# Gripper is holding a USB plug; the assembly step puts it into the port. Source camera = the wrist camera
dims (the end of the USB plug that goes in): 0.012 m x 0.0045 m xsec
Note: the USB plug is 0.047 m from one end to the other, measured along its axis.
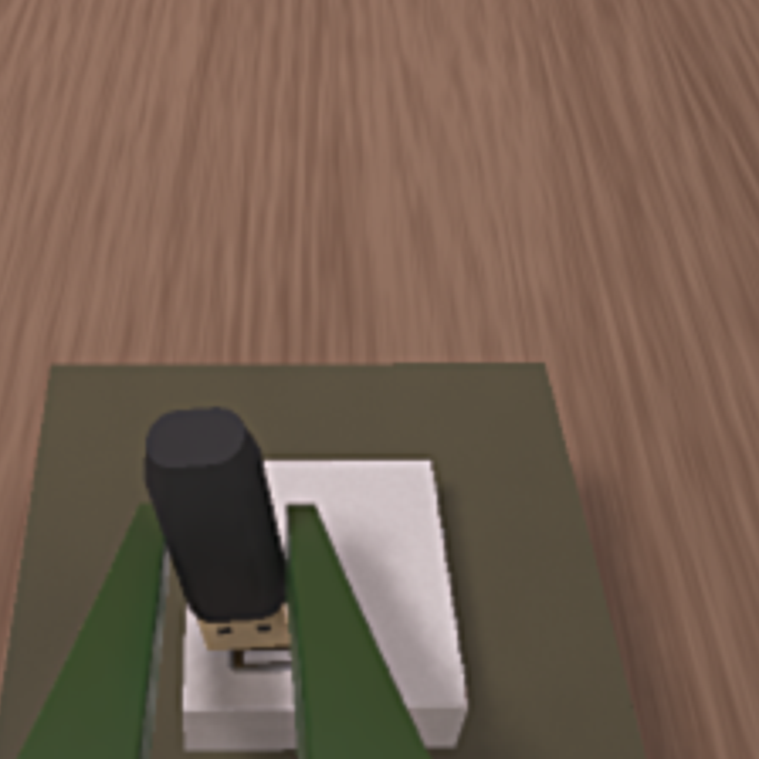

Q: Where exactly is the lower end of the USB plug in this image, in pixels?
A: (249, 631)

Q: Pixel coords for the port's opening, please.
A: (277, 646)

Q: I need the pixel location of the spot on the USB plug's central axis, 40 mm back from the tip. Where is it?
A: (205, 472)

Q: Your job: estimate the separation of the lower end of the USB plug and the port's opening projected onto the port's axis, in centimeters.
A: 0.44 cm

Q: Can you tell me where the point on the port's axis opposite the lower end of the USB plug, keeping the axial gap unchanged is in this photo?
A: (278, 632)

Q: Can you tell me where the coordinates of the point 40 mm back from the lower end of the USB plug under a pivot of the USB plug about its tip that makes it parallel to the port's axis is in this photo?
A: (256, 476)

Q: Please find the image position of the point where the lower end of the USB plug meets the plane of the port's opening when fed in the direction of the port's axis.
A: (249, 645)

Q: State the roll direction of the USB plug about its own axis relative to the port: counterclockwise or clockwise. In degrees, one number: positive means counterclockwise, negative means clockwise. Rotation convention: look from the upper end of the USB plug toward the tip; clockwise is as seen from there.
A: -1

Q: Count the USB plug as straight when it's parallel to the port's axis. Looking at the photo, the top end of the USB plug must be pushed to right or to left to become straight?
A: right

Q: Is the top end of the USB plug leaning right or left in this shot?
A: Left.

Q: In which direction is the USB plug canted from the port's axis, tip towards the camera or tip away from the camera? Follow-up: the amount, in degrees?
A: 0°

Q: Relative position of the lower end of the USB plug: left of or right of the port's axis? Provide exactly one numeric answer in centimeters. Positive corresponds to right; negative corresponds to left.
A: -0.40
